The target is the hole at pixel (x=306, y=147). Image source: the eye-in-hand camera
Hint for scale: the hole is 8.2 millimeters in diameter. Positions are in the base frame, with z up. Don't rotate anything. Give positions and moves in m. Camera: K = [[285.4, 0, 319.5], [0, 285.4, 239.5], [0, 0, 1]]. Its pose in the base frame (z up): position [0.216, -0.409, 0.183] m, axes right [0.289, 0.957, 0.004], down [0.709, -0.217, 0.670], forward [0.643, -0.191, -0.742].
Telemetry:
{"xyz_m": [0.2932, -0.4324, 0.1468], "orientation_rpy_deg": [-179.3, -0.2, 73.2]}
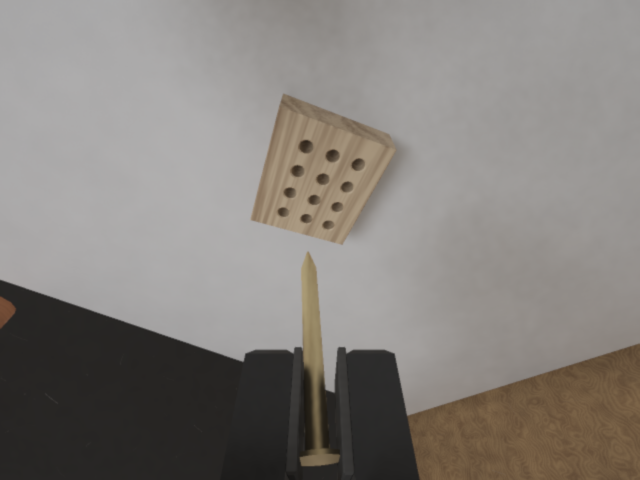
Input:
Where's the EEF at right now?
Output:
[0.2932, -0.4324, 0.1468]
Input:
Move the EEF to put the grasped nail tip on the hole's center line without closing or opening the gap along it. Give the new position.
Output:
[0.2837, -0.4324, 0.1468]
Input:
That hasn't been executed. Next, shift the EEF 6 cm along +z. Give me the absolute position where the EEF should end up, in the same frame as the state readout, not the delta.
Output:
[0.2932, -0.4324, 0.2068]
